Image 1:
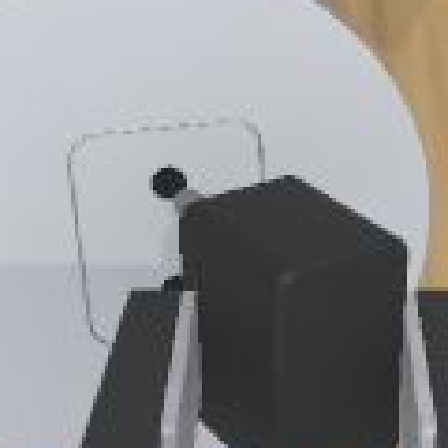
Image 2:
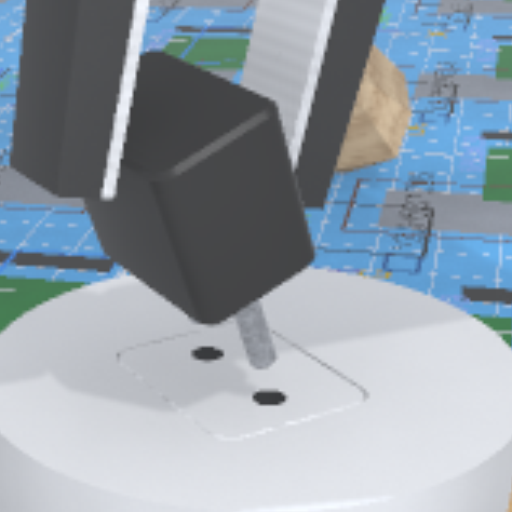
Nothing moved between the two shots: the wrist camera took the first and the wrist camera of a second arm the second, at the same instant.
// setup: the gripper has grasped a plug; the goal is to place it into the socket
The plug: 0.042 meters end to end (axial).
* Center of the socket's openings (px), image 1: (173, 238)
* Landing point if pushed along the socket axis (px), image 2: (230, 376)
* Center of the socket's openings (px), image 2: (237, 375)
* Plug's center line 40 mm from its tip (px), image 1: (336, 369)
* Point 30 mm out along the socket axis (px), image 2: (246, 197)
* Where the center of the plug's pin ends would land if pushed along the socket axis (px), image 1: (181, 237)

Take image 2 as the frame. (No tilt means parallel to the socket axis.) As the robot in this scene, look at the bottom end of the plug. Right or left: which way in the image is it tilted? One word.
right

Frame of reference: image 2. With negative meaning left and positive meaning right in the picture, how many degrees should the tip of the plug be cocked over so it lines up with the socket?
-17°
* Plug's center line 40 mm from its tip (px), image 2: (160, 120)

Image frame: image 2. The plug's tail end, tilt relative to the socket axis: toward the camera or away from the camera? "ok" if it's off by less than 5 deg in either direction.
Toward

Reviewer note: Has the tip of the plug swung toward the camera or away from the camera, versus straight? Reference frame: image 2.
The tip has swung 12° away from the camera.
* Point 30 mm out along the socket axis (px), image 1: (202, 332)
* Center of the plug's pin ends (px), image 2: (232, 339)

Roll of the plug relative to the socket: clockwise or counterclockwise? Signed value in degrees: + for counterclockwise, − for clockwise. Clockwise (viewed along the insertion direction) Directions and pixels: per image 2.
-1
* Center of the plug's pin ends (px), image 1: (188, 256)
